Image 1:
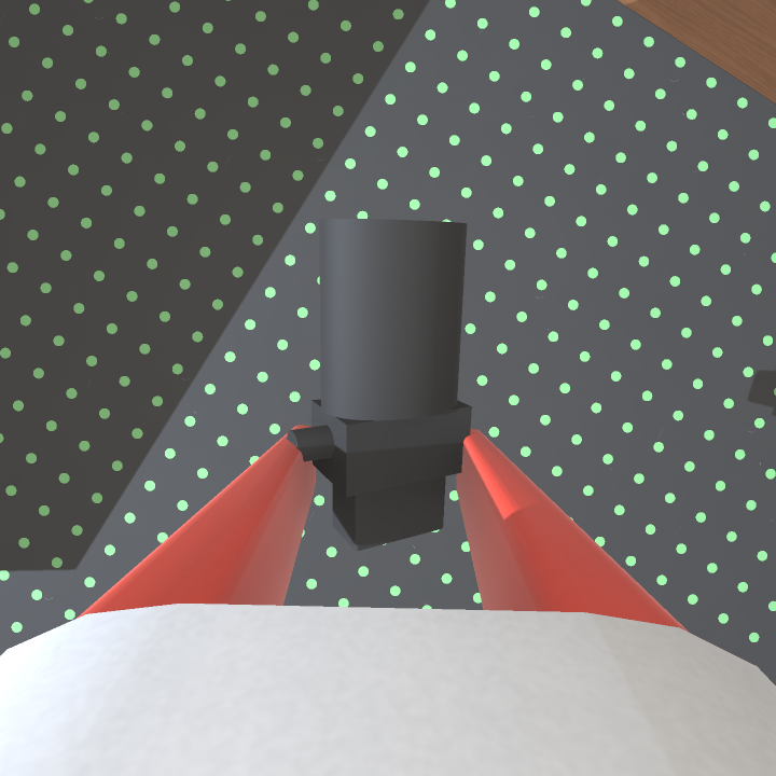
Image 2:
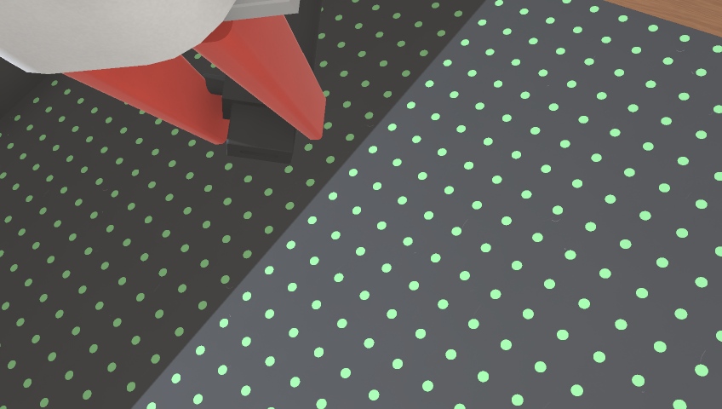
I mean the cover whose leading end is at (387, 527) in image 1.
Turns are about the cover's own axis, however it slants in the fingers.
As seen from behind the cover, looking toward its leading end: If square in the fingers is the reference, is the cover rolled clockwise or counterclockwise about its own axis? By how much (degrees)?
Counterclockwise, 29°
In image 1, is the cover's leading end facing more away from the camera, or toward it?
Away
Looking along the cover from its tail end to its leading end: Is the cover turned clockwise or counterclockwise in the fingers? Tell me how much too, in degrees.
Counterclockwise, 29°
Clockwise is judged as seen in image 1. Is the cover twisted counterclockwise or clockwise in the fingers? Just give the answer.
Counterclockwise
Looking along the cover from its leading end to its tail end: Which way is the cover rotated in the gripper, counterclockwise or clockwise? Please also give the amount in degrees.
Clockwise, 29°
